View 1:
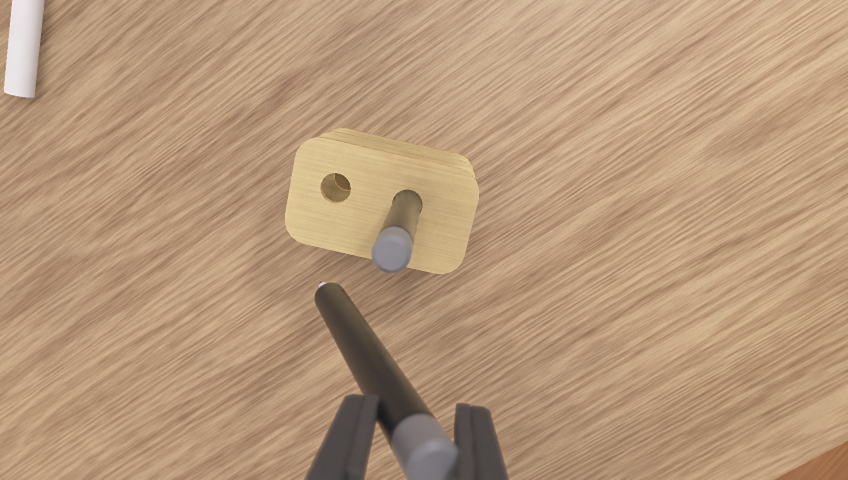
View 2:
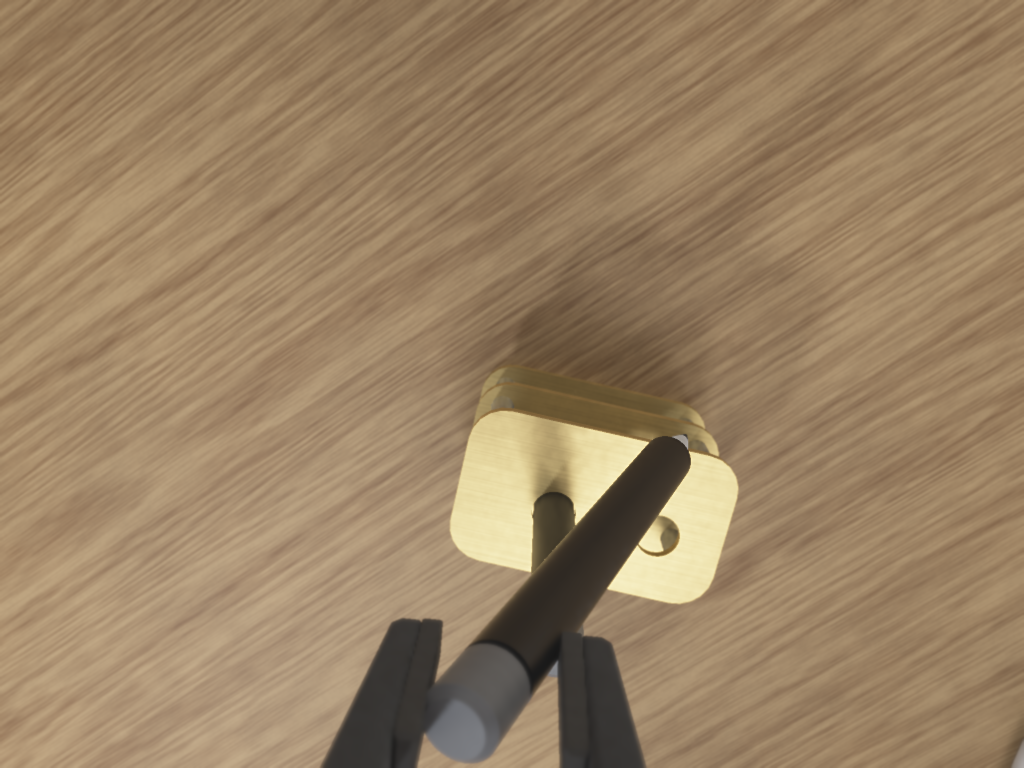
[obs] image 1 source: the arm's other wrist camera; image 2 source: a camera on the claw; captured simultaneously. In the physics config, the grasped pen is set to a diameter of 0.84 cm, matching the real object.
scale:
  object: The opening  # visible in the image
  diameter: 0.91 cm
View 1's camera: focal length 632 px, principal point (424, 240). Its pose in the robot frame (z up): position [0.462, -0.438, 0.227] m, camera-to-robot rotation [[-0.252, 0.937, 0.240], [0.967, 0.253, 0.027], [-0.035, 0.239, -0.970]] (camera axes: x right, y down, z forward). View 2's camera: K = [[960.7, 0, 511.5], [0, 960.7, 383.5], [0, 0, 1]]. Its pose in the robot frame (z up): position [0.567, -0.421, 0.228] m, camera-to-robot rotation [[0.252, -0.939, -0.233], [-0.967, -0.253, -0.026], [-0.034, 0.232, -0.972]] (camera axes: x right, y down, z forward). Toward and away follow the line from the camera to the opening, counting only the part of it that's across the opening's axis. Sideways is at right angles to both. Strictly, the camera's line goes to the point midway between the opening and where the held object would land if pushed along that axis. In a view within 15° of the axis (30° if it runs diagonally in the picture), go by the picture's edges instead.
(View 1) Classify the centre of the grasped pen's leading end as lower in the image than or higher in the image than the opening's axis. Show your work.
Leading end at (321, 282), opening at (335, 188)
Gap along the axis ≈ 13.1 mm
Pushed straight in, it lands at (329, 269)
Its miss has a component of 81.8 px toward the bottom of the picture
Scale that way ≈ 3.24 px/mm
Offset = 81.8 / 3.24 = 25.2 mm
Answer: lower

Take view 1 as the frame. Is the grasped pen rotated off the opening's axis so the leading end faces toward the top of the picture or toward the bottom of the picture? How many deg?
1° down

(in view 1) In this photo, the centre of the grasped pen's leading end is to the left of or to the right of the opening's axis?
left

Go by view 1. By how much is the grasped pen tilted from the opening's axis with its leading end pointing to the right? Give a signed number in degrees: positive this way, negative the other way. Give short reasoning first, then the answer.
Leading end at (321, 282)
50 mm back along its center line: (360, 347)
If it were straight, that would be at (274, 356)
The difference has a component of 82.8 px to the right
At about 4.72 px/mm, that's 82.8 / 4.72 = 17.5 mm
Its tail end leans asin(17.5 / 50) = 20° that way, so its leading end points to the left
Answer: -20

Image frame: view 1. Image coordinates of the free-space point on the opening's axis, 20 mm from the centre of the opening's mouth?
(322, 200)

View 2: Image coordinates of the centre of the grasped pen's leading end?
(685, 435)

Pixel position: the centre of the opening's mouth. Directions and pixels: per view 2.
(657, 536)

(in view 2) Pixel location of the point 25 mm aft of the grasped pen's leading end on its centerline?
(651, 479)

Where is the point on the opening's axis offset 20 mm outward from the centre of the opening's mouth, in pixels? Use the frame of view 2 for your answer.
(670, 578)

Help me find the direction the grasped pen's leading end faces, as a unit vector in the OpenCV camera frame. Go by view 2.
[0.38, -0.23, 0.89]

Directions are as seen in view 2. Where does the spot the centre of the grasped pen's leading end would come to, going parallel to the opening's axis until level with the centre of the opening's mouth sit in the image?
(676, 417)
